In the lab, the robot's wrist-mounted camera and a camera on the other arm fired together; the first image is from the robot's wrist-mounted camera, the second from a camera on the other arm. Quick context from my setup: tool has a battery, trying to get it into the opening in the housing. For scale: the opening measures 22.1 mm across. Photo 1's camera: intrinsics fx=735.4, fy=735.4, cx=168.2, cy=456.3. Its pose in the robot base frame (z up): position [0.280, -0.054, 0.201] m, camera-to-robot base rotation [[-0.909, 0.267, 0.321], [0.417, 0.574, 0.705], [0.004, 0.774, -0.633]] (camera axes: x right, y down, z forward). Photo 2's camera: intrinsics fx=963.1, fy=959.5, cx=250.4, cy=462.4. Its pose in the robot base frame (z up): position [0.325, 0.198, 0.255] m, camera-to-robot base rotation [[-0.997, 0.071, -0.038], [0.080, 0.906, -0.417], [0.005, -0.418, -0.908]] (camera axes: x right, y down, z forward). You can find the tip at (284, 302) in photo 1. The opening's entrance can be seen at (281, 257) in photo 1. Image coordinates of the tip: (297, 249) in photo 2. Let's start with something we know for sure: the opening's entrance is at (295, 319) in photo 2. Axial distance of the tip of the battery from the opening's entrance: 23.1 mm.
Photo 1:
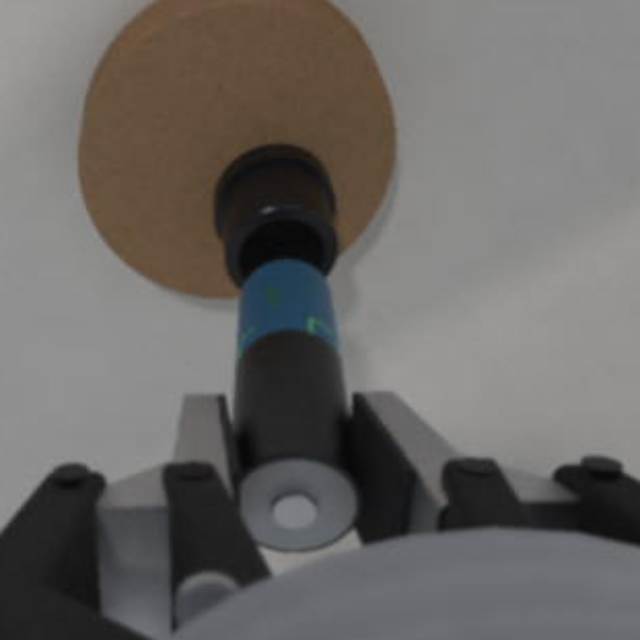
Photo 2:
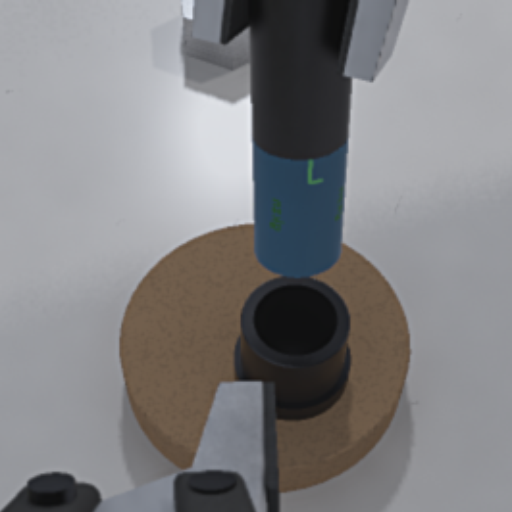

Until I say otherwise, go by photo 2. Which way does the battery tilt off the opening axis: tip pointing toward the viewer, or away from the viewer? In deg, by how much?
toward, 13°

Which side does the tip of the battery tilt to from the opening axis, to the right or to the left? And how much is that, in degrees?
right, 3°

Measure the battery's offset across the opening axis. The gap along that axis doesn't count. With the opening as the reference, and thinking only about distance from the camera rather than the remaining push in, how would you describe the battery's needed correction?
Closer to the camera

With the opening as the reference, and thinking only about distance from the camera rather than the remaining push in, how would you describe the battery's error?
Further from the camera than the target
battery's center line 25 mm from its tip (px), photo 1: (287, 358)
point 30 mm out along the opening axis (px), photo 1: (294, 336)
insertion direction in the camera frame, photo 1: [0.00, -0.77, 0.63]
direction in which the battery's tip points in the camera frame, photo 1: [0.10, -0.62, 0.78]
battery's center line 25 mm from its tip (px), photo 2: (299, 160)
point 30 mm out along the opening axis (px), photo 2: (301, 248)
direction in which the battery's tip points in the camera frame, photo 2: [0.02, 0.62, 0.78]
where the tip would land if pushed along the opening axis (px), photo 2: (293, 304)
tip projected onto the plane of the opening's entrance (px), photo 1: (275, 242)

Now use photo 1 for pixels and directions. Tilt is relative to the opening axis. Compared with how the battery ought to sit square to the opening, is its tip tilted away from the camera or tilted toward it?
Away from the camera

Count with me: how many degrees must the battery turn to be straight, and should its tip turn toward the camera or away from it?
13 degrees, toward the camera.
